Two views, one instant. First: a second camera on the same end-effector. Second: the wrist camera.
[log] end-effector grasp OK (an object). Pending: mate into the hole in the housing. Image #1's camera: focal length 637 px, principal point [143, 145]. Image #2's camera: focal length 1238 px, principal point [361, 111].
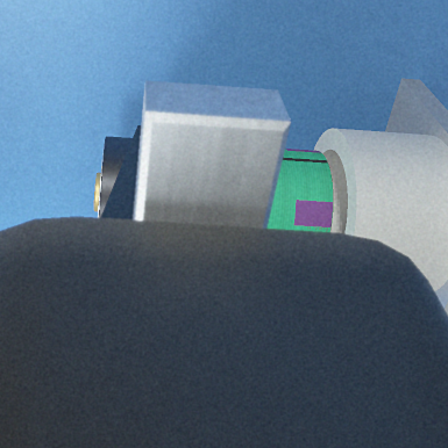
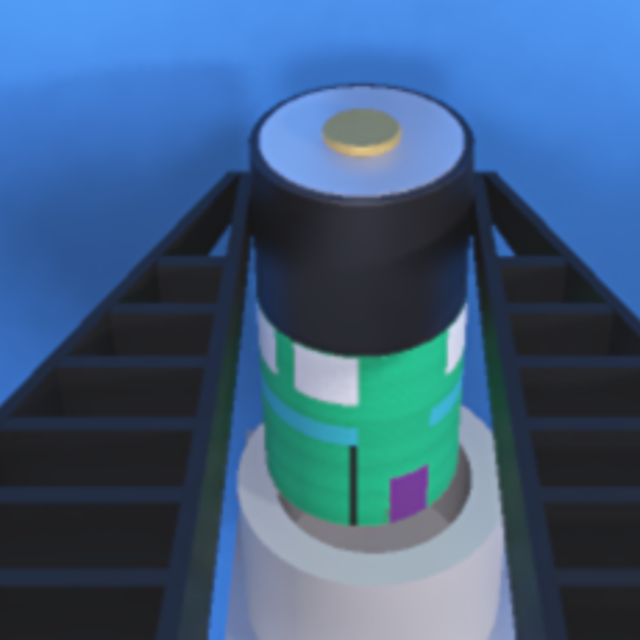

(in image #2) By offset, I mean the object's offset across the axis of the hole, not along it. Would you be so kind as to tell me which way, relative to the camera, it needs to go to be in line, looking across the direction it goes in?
Toward the camera

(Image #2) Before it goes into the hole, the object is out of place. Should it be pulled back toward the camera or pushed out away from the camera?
Pulled back

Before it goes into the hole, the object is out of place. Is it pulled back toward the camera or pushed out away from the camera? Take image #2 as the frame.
Pushed out

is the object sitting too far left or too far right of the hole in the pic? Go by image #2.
too far left

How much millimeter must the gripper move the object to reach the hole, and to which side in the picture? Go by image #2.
1.5 mm to the right
